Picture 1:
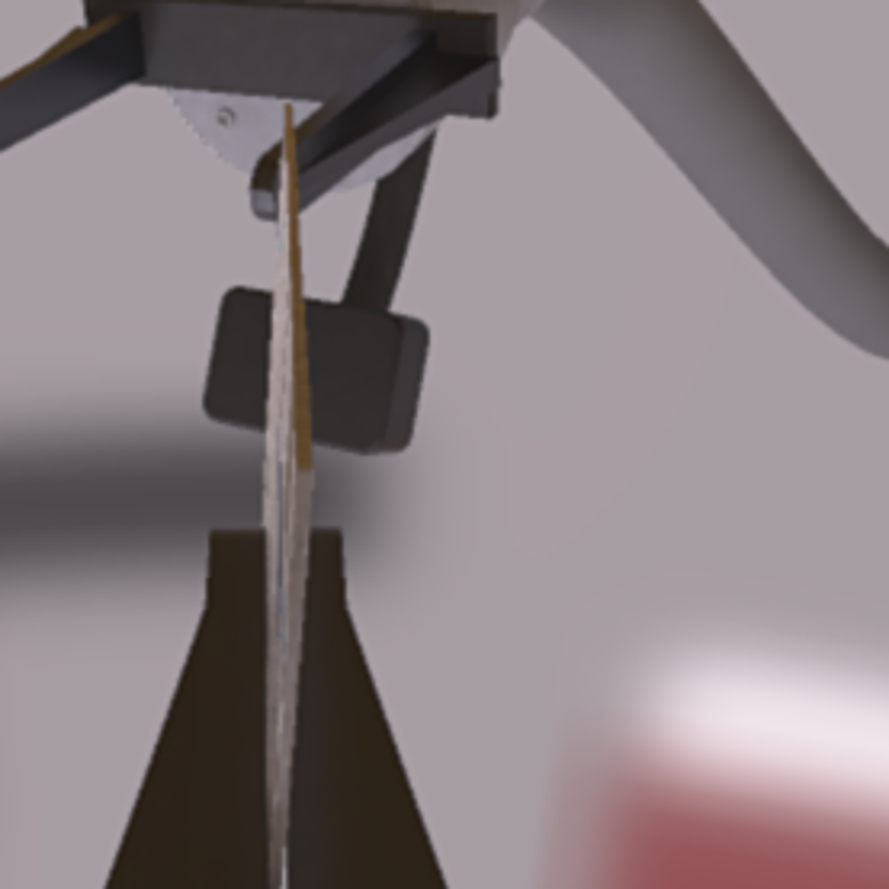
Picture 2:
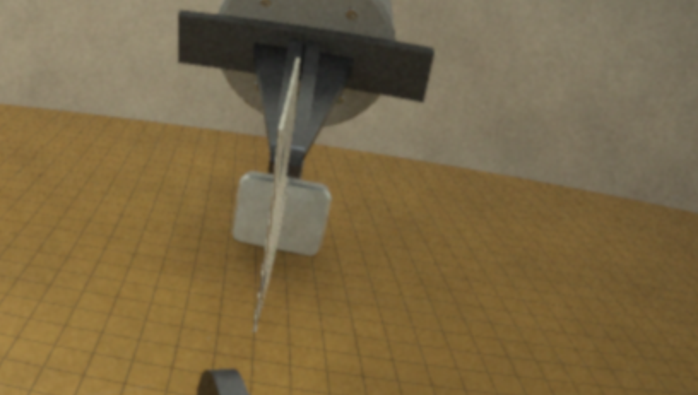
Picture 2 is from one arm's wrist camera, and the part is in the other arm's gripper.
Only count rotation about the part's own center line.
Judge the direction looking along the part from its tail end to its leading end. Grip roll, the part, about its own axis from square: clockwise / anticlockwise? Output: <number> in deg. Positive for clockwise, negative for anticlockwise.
2.9
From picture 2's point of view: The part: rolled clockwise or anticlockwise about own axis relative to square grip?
anticlockwise
